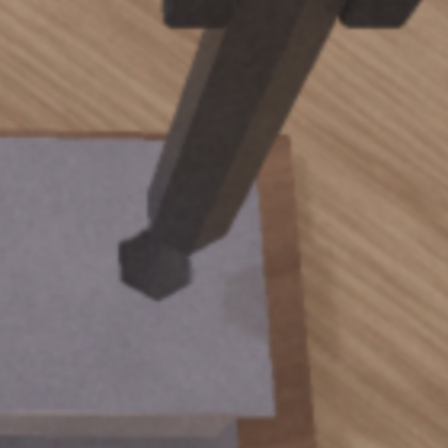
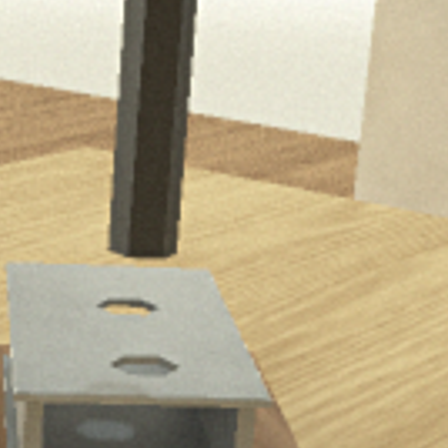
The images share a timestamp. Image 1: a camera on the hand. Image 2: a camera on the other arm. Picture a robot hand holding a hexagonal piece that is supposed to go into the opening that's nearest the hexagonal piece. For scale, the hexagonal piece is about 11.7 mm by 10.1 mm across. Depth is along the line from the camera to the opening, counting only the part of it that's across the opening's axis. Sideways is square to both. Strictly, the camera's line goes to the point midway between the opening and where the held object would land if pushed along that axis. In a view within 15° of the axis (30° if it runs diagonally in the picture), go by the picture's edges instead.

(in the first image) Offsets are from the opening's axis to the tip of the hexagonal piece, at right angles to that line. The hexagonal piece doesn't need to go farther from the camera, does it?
Yes, it does.
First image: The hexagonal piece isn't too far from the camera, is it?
No, it isn't.
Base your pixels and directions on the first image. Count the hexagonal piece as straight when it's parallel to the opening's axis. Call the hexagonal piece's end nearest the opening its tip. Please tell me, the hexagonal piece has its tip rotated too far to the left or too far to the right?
Too far to the right.
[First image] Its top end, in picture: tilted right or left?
left
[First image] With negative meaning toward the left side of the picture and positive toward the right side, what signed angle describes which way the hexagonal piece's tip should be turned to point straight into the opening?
-2°
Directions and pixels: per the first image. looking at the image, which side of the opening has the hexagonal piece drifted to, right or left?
right
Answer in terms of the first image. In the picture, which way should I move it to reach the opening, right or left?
left
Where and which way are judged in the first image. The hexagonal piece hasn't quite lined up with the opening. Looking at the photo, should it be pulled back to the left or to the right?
It should be pulled back to the left.
